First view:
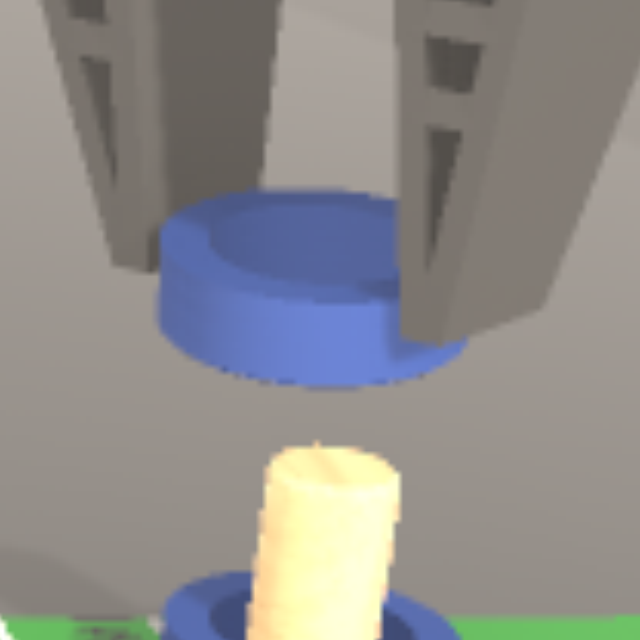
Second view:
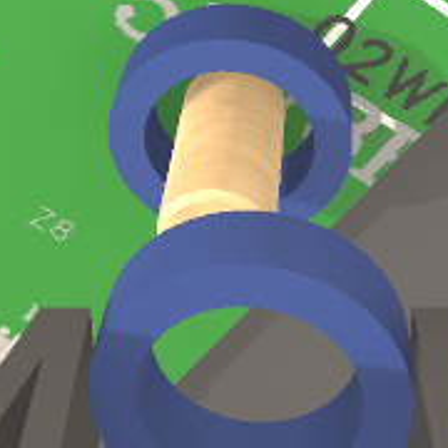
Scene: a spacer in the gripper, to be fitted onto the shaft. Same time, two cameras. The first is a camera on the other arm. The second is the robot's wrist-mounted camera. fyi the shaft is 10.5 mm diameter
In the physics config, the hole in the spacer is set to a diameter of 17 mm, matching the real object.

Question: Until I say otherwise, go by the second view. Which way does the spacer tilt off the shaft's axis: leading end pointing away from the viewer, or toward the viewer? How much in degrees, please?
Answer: 5.9° away

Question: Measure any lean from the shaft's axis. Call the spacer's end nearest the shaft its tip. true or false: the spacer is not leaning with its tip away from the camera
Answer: false

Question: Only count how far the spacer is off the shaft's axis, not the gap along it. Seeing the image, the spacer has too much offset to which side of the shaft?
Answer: The right

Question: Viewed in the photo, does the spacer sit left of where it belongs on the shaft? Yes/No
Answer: No
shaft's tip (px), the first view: (336,466)
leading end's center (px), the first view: (312,326)
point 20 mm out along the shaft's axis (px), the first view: (372,211)
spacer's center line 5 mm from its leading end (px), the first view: (317,264)
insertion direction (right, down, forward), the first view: [-0.10, 0.85, 0.51]
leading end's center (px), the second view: (255,337)
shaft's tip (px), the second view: (214,241)
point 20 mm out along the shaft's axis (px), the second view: (184,441)
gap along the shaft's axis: 9.9 mm
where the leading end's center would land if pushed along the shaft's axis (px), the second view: (263,247)
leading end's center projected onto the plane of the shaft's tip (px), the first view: (295,449)
